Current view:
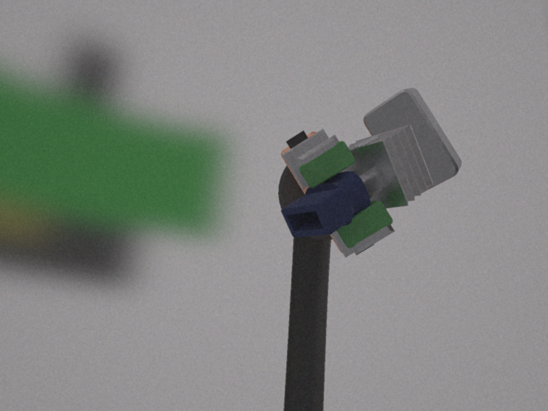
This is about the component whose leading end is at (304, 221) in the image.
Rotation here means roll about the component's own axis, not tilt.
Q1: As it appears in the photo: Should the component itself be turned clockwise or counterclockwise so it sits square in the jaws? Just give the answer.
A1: counterclockwise
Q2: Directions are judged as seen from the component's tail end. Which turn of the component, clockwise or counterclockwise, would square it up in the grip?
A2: clockwise
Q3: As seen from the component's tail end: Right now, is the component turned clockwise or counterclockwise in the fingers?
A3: counterclockwise
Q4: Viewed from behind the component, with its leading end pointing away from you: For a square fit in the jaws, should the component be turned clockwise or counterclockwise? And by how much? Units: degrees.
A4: clockwise, 13°
